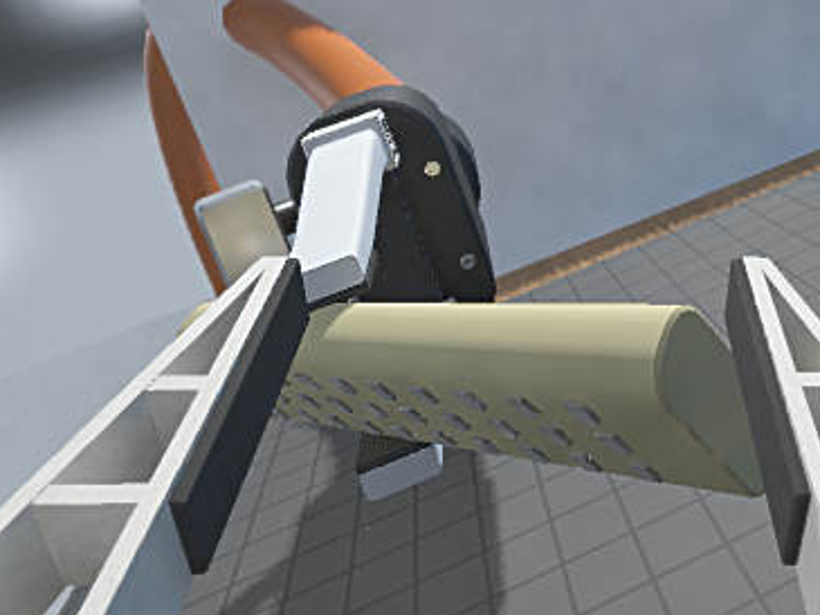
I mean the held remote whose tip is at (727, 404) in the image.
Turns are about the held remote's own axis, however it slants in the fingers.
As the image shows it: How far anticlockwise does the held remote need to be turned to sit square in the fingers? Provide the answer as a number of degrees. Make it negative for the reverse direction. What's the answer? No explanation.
-26
